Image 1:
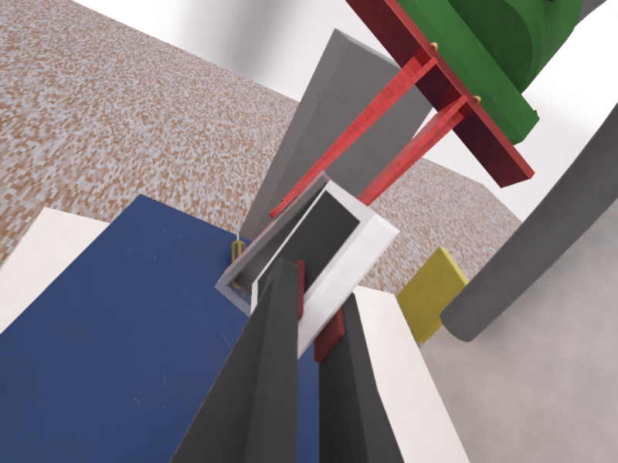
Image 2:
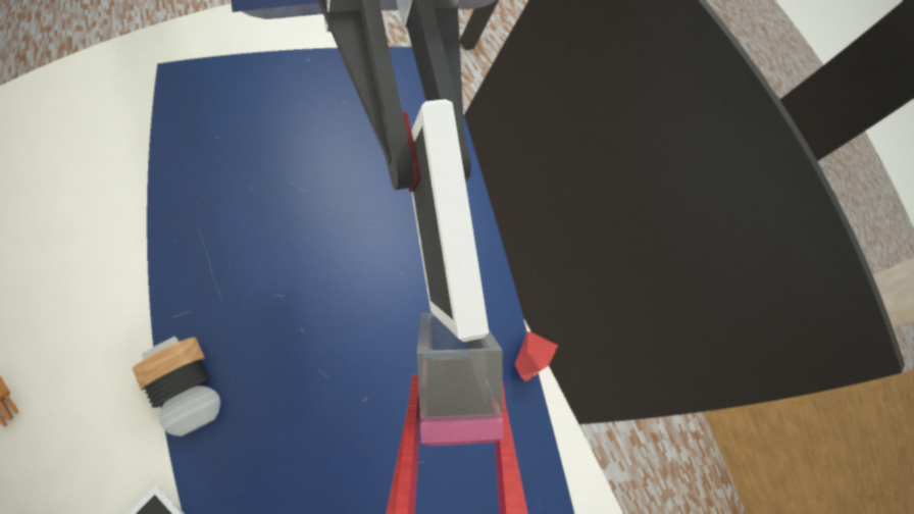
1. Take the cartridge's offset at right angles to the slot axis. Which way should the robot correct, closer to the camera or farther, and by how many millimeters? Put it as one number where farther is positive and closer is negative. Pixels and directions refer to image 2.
+6 mm
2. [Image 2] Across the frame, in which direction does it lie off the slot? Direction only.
right
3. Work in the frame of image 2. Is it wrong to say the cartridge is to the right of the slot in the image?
No
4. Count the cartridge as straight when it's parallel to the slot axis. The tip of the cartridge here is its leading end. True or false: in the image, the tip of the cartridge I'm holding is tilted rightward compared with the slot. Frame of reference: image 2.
True
